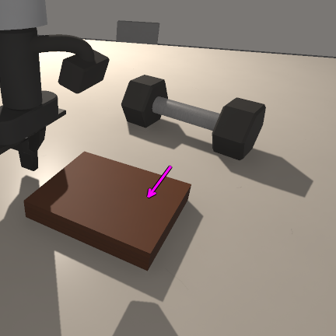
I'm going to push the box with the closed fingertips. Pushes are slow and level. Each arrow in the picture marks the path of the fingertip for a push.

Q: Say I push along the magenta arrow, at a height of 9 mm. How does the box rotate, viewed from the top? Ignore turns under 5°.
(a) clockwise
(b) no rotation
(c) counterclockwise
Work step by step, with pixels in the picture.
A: The push goes from (170, 167) to (148, 196).
In the picture, it goes mostly down.
The center of mass is at (110, 200).
The push's line passes right of the center of mass.
Pushing down, right of the center of mass, turns it clockwise.
Answer: a
